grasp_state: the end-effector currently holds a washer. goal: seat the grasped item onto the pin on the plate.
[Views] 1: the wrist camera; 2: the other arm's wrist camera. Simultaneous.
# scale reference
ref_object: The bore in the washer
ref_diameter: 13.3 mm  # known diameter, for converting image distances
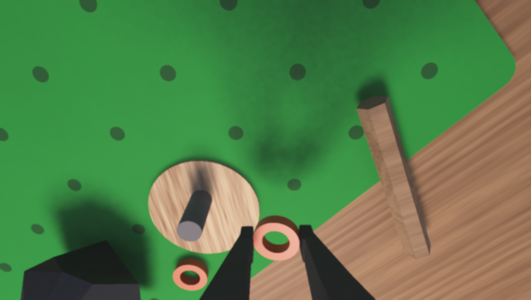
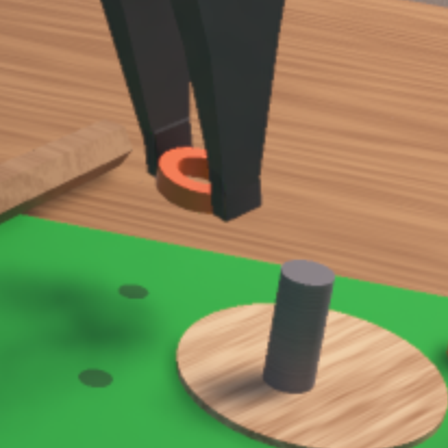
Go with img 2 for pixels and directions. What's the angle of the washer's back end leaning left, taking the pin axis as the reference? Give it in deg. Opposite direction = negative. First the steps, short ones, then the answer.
Leading end at (197,190)
10 mm back along its center line: (206,157)
If it were straight, that would be at (203,154)
The difference has a component of 3.5 px right
At about 3.99 px/mm, that's 3.5 / 3.99 = 0.9 mm
Its back end leans asin(0.9 / 10) = 5° that way, so its leading end points left
Final answer: -5

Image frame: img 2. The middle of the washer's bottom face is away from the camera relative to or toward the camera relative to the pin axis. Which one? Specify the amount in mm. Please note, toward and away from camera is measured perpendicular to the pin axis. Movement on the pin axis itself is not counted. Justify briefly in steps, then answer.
Img 2: leading end at (197,190), pin at (308,272)
Img 1: leading end at (277,233), pin at (189,231)
Let g be the gap along the axis, d the offset away from img 2's camera, and s the offset to the right in img 2
s ≈ -29.5 mm
In img 2 it looks 15.0 mm out along the axis: 0.9 g + 0.44 d + 0.02 s = 15.0
In img 1 it looks 40.2 mm across the axis (right is positive): 0.94 d - 0.33 s = 40.2
Solving: g = 1.5 mm, d = 32.4 mm
Final answer: away, 32.4 mm

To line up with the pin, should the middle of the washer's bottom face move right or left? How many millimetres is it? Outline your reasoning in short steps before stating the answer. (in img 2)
Leading end at (197,190), pin at (308,272)
Gap along the axis ≈ 1.6 mm
Pushed straight on, it lands at (196,196)
Its miss has a component of 121.9 px left
Scale that way ≈ 4.14 px/mm
Offset = 121.9 / 4.14 = 29.4 mm
Final answer: right, 29.4 mm

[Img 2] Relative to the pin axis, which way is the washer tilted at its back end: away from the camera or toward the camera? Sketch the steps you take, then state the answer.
Leading end at (197,190)
10 mm back along its center line: (206,157)
If it were straight, that would be at (203,154)
The difference has a component of 1.6 px toward the camera
At about 1.51 px/mm, that's 1.6 / 1.51 = 1.1 mm
Its back end leans asin(1.1 / 10) = 6° that way, so its leading end points away from the camera
Final answer: toward
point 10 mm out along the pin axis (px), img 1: (183,245)
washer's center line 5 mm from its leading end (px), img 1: (276,240)
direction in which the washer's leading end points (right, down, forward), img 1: [0.15, -0.39, 0.91]
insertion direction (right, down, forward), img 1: [0.02, -0.40, 0.92]
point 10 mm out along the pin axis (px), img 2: (315,233)
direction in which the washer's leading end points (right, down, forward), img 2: [-0.21, 0.88, 0.44]
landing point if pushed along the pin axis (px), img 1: (277,231)

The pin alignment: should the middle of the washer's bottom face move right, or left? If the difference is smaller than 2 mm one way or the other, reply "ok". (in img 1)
left

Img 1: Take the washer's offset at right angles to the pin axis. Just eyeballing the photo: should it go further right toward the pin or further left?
It should go further left.
